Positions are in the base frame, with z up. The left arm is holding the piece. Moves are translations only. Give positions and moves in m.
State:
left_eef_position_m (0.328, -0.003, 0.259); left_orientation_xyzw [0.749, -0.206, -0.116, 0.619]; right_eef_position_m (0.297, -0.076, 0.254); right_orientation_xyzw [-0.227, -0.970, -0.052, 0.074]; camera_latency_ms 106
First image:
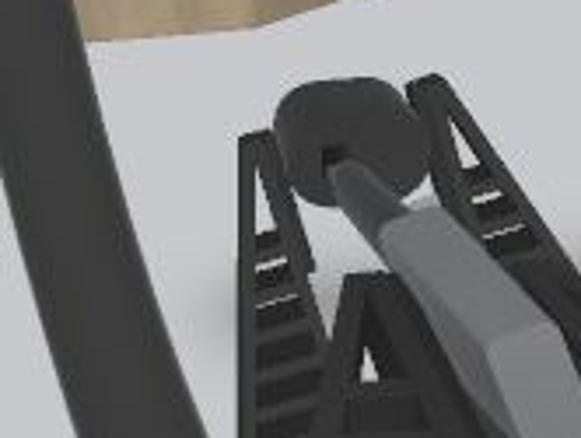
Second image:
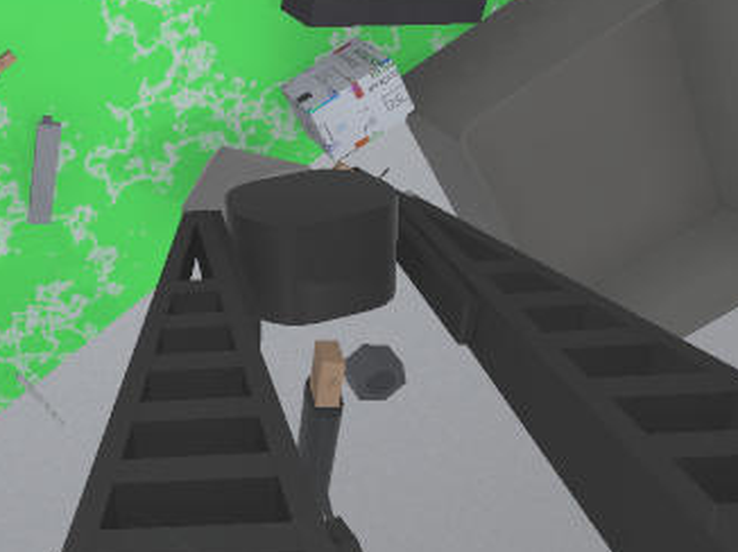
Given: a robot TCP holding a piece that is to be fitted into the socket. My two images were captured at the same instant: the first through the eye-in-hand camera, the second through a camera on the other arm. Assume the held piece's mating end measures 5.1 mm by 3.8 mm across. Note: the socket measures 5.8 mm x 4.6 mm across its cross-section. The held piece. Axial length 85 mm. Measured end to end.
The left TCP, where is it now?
(0.328, -0.003, 0.259)

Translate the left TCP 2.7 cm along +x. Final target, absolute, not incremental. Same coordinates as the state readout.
(0.355, -0.003, 0.259)
